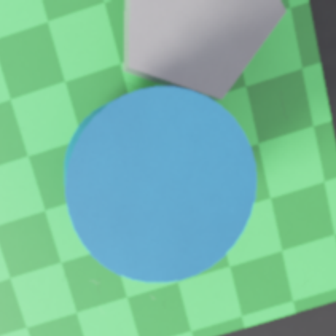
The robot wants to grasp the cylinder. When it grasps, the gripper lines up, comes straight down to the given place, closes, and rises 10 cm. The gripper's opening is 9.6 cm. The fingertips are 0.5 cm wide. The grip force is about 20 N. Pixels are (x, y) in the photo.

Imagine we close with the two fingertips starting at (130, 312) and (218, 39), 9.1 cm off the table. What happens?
It's held firmly, and lifts cleanly.
